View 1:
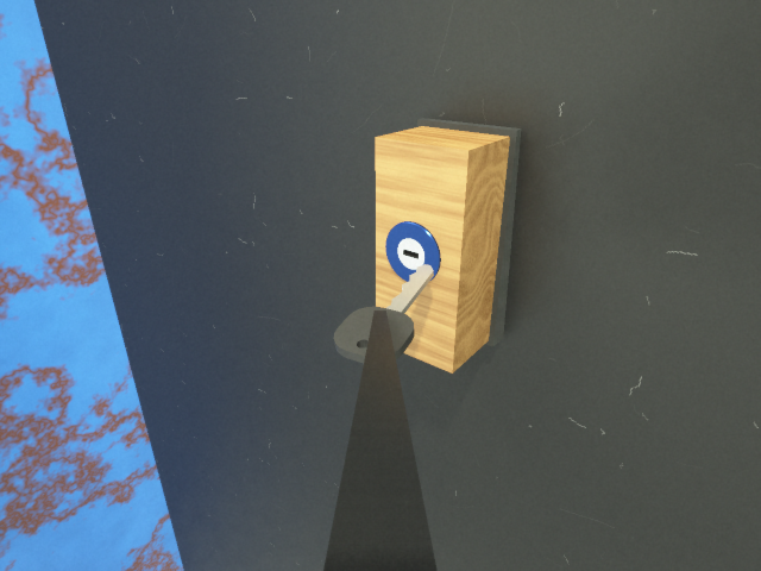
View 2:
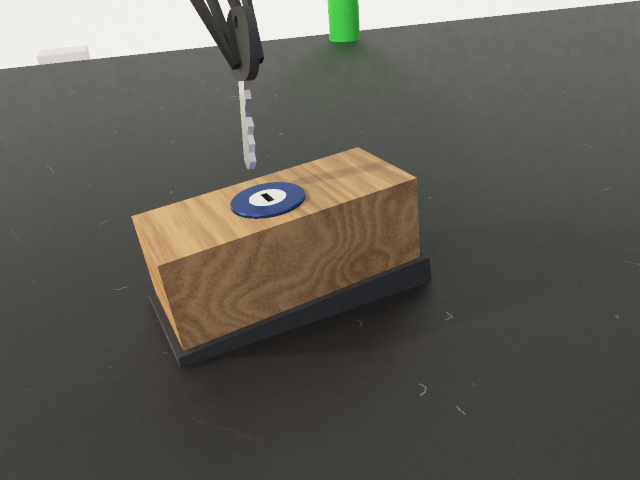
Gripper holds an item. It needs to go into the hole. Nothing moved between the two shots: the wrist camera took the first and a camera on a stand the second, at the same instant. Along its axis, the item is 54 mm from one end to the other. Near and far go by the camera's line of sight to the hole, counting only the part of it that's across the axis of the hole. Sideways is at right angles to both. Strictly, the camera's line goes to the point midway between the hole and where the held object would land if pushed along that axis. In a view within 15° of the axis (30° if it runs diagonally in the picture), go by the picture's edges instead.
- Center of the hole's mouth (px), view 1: (411,254)
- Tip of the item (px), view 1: (428,267)
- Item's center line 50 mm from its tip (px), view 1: (363,348)
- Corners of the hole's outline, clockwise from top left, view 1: (403,249), (418,253), (418,259), (403,254)
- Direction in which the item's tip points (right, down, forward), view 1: [0.47, -0.53, 0.70]
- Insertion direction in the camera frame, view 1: [0.61, -0.34, 0.71]
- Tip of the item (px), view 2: (250,168)
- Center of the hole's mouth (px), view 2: (267,197)
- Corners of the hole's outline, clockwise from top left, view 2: (260,194), (266,192), (275,200), (268,202)
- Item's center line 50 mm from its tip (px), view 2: (240,21)
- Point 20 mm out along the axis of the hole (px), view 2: (257,143)
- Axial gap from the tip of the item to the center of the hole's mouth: 6.9 mm
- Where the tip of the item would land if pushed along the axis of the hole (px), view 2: (254,186)
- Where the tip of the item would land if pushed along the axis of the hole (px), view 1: (437,261)

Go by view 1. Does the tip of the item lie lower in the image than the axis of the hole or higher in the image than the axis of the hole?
Lower

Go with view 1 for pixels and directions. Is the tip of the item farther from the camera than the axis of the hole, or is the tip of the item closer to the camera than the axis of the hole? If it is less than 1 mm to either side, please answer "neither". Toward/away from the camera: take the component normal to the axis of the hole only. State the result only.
Closer

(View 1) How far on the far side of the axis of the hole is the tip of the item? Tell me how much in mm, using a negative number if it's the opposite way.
-10.0

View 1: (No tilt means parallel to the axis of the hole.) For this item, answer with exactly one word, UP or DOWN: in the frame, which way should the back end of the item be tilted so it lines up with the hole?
UP

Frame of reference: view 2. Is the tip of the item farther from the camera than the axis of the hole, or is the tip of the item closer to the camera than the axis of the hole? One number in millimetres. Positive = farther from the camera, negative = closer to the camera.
+12.1

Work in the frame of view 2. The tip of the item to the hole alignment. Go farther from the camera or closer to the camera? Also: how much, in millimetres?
Closer, 12.1 mm
